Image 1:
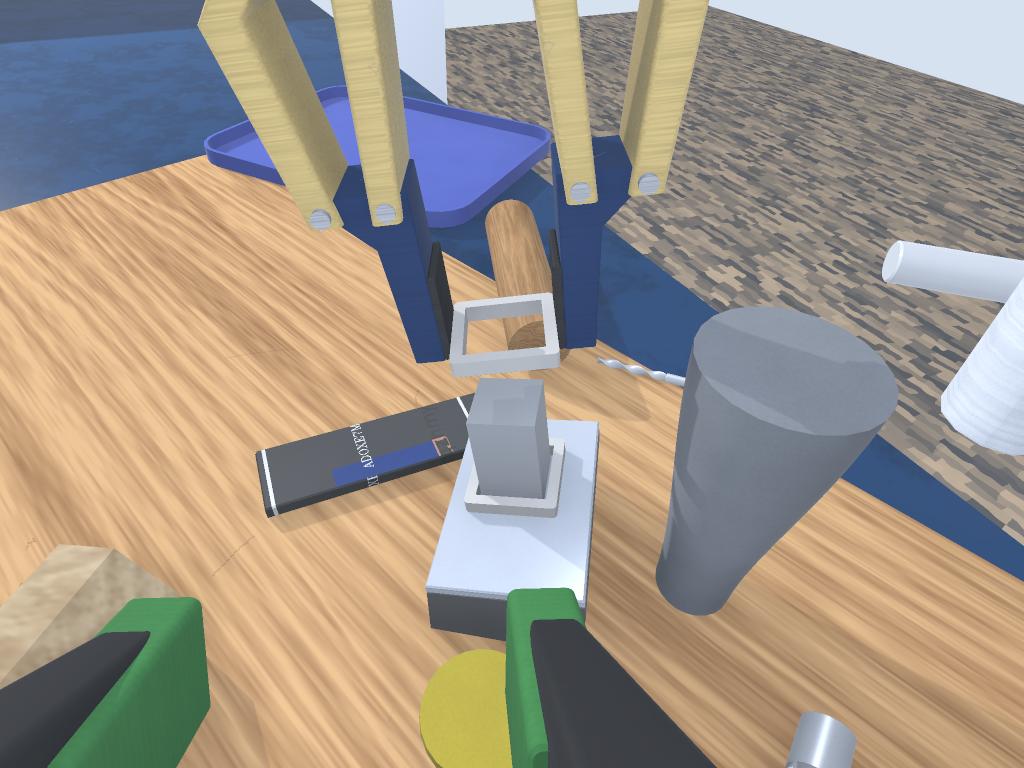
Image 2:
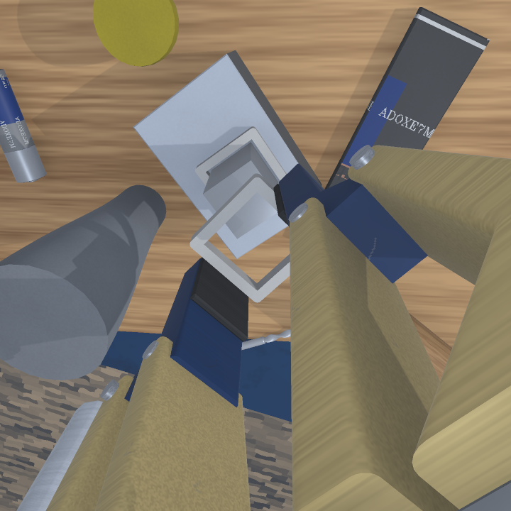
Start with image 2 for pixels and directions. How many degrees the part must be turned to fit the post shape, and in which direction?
10° clockwise

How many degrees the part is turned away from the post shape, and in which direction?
10° counterclockwise

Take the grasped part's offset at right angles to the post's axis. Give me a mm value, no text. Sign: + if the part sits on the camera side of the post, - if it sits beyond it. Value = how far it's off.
-6.8

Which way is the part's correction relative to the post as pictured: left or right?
Left

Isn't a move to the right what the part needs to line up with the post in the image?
No
